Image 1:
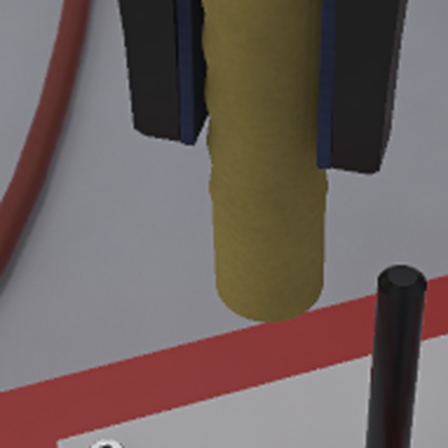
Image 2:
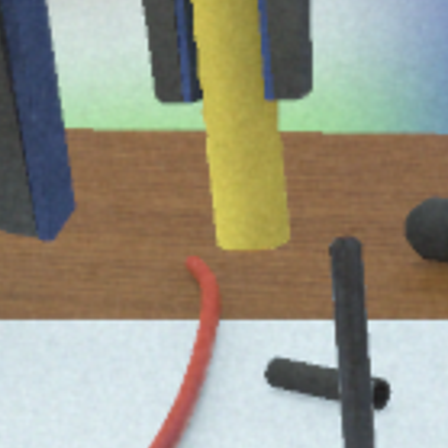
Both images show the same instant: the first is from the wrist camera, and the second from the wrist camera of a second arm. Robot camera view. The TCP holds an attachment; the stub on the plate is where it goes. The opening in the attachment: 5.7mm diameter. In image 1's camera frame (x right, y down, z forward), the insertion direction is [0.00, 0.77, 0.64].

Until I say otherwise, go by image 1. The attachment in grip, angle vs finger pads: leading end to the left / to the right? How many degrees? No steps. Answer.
0°
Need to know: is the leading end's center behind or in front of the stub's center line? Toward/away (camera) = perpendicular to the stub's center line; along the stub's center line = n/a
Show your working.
Image 1: leading end at [269, 281], stub at [402, 275]
Image 2: leading end at [254, 242], stub at [345, 237]
Let g be the gap along the axis, d the offset away from image 1's camera, and s the offset to the right in image 1
s ≈ -14.2 mm
In image 1 it looks -2.1 mm out along the axis: 0.69 g + 0.72 d + 0.04 s = -2.1
In image 2 it looks 0.3 mm out along the axis: 0.98 g + 0.2 d - 0.03 s = 0.3
Solving: g = 0.4 mm, d = -2.5 mm
Answer: In front
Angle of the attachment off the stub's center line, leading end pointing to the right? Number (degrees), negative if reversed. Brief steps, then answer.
Leading end at [269, 281]
30 mm back along its center line: [267, 73]
If it were straight, that would be at [271, 63]
The difference has a component of 3.7 px to the left
At about 10.56 px/mm, that's 3.7 / 10.56 = 0.4 mm
Its back end leans asin(0.4 / 30) = 1° that way, so its leading end points to the right
Answer: 1
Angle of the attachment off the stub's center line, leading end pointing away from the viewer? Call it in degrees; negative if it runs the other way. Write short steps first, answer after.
If it were straight, the attachment would be seen about 43° from end-on
It's seen about 40° from end-on
Its back end leans 43 - 40 = 3° toward the viewer, so its leading end points away from the viewer
Answer: 3
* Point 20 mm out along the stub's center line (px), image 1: [415, 136]
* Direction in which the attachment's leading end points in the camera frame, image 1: [0.02, 0.74, 0.68]
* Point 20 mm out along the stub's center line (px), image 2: [336, 114]
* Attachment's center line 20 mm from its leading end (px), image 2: [241, 119]
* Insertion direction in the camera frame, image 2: [0.06, 0.98, 0.20]
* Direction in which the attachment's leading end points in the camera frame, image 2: [0.08, 0.97, 0.25]
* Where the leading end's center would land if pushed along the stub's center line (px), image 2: [254, 244]
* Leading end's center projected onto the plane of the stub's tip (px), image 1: [269, 284]
